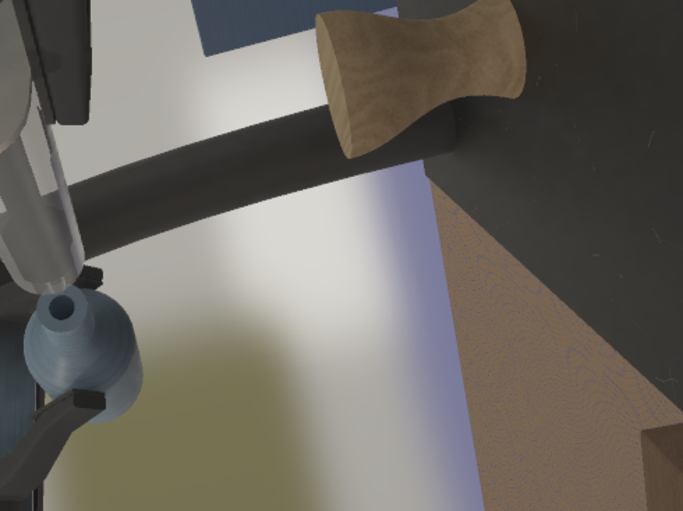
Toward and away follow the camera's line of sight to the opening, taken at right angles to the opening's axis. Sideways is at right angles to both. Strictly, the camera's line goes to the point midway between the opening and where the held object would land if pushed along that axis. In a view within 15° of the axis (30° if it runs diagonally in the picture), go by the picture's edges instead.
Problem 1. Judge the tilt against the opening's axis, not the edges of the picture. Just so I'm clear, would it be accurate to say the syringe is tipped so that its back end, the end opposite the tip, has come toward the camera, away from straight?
Yes
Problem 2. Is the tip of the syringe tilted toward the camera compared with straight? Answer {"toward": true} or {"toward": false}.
{"toward": false}
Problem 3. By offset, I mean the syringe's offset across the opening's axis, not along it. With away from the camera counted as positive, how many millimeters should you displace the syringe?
4 mm
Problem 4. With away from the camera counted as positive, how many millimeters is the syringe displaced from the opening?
-4 mm
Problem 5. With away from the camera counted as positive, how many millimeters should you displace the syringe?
4 mm
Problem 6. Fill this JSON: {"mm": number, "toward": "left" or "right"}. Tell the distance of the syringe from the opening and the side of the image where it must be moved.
{"mm": 1, "toward": "left"}
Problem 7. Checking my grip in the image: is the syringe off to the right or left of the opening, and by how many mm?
Right, 1 mm
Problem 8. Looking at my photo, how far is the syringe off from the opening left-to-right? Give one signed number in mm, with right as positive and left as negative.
+1 mm
